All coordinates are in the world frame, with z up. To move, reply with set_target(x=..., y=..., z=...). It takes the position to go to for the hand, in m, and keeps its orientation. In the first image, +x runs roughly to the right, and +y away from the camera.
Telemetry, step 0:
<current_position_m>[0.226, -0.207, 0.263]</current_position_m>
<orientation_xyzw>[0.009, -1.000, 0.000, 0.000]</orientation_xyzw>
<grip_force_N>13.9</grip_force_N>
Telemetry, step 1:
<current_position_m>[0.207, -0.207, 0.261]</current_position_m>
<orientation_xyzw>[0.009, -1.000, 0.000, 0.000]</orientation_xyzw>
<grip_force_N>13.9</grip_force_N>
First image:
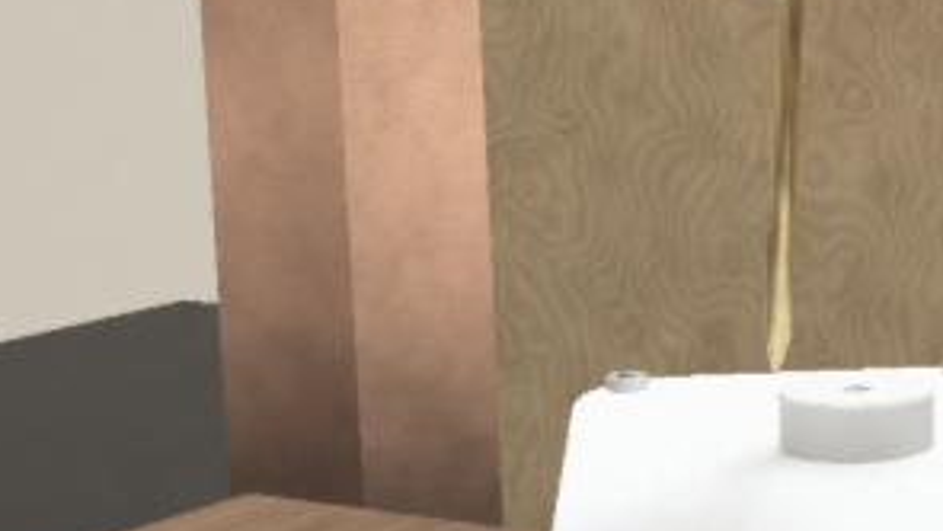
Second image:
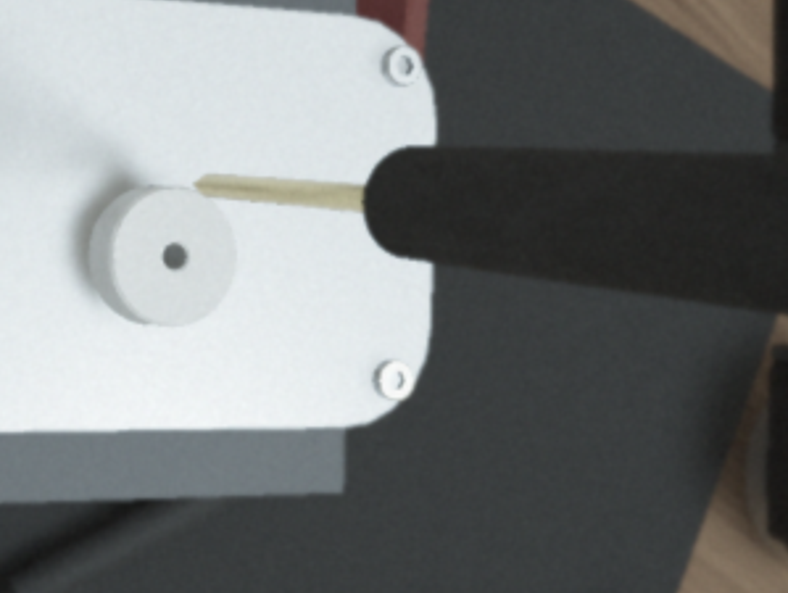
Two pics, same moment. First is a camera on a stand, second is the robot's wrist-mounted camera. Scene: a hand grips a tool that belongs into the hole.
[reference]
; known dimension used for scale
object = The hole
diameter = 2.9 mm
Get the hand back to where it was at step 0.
set_target(x=0.226, y=-0.207, z=0.263)
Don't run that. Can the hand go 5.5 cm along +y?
set_target(x=0.207, y=-0.152, z=0.261)
